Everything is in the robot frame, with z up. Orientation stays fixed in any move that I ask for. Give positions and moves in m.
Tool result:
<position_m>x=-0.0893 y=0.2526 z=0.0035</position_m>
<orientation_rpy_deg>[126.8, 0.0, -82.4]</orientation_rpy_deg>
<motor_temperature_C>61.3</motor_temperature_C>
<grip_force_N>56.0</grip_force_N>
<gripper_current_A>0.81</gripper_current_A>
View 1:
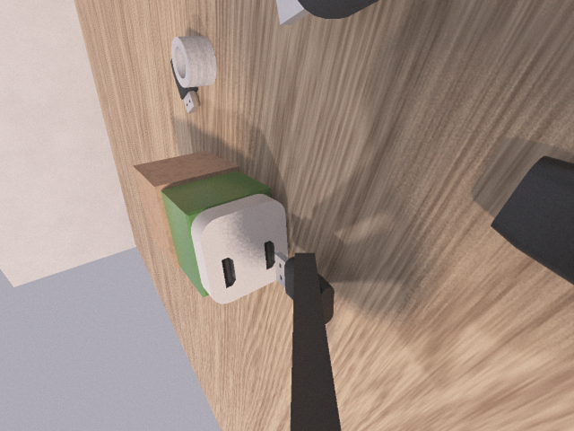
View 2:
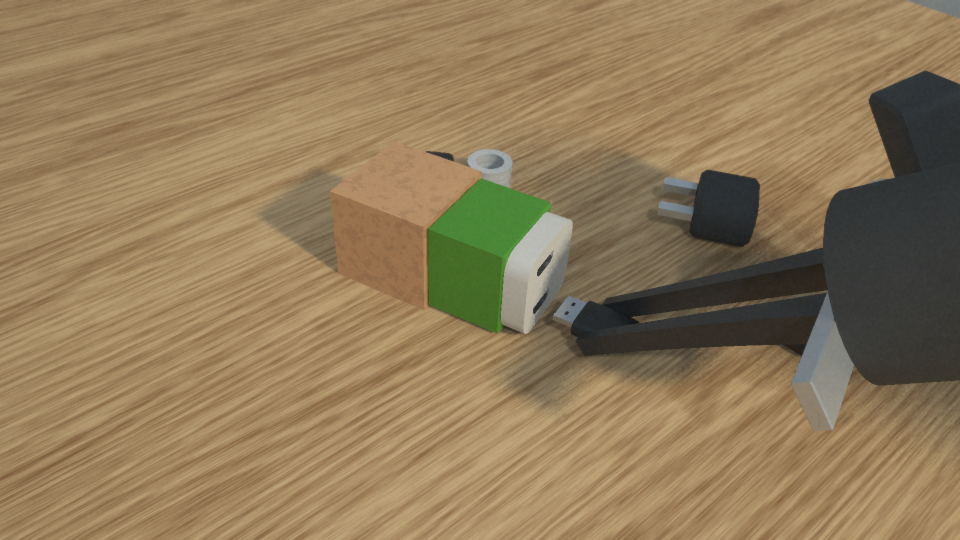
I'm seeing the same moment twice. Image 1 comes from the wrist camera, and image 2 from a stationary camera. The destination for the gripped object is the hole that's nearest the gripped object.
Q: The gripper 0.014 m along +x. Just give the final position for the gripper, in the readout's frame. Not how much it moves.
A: x=-0.0753 y=0.2526 z=0.0035
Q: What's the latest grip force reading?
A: 56.0 N
